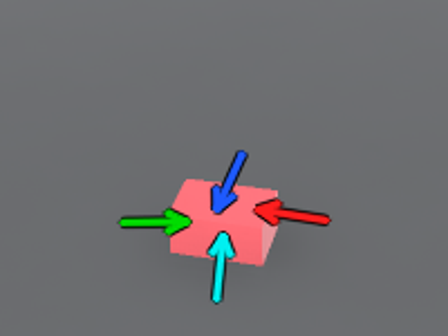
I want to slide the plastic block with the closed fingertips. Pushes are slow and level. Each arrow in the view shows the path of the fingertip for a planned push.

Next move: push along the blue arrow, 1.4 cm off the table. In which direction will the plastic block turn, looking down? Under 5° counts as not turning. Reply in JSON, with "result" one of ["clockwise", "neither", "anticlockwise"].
{"result": "anticlockwise"}
